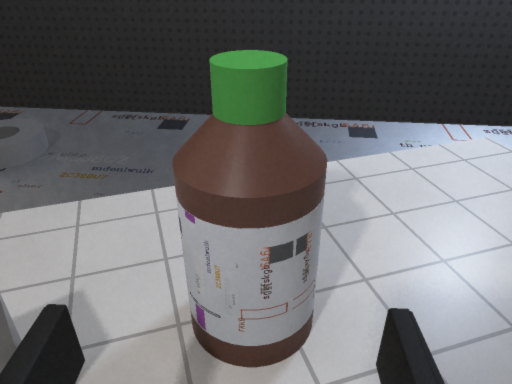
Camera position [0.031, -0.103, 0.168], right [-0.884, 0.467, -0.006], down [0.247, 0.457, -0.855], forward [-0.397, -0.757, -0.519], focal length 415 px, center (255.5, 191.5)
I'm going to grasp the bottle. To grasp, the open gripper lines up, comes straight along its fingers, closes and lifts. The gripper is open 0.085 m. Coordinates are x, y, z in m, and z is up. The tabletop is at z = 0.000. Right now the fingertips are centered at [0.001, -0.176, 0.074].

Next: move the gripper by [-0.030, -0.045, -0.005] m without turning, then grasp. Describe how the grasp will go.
It slips out as the fingers close.
